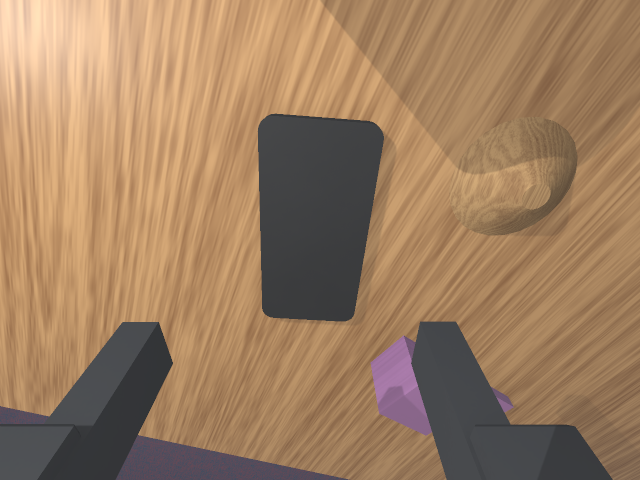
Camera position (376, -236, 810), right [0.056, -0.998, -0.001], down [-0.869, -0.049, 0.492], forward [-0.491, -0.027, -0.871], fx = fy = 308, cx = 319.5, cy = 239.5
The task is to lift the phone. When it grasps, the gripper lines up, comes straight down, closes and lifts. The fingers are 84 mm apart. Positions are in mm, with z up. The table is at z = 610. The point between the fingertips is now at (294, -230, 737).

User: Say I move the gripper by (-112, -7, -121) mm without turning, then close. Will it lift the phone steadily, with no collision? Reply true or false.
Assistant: false
